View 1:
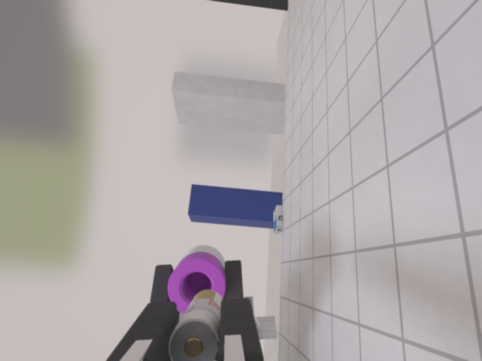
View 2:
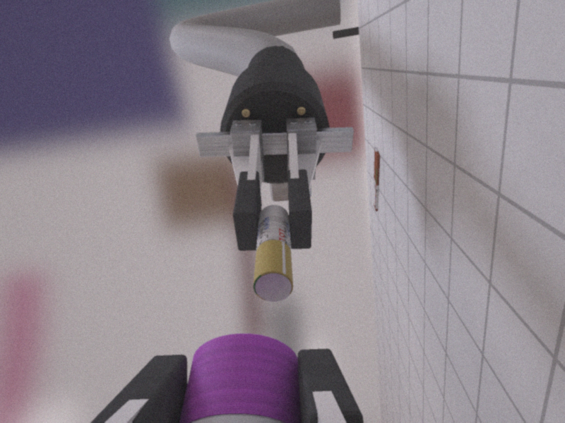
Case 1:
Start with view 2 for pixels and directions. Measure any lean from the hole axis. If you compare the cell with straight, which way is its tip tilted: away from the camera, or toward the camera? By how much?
Toward the camera, 8.4 degrees
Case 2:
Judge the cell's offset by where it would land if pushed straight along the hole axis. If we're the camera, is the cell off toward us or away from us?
toward us
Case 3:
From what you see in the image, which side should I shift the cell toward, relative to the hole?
The left
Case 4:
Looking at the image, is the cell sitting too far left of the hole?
No
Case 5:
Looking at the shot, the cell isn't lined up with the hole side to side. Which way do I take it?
Left
